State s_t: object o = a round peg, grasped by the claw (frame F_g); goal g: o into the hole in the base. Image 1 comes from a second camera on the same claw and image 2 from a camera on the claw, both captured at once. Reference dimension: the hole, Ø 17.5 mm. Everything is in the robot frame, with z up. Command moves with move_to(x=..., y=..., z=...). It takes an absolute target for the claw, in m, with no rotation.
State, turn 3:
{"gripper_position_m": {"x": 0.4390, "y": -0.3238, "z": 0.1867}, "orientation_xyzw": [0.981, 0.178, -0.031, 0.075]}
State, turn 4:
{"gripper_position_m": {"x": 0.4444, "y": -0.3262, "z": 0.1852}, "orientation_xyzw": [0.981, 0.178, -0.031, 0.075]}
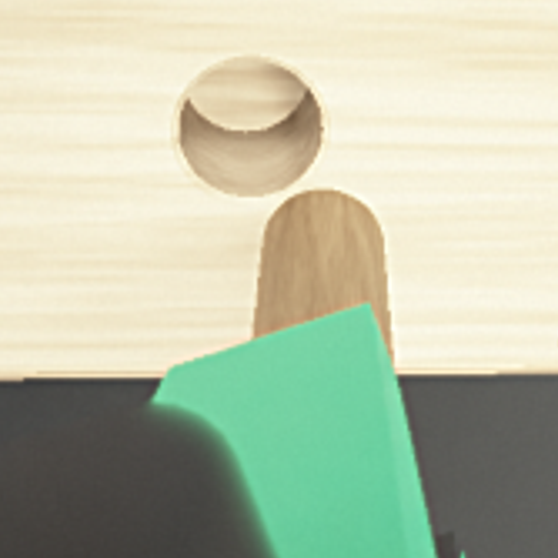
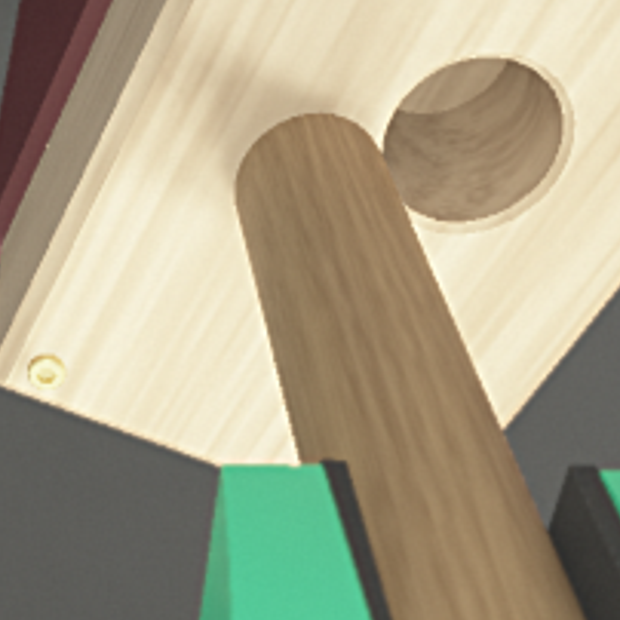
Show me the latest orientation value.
[0.981, 0.178, -0.031, 0.075]
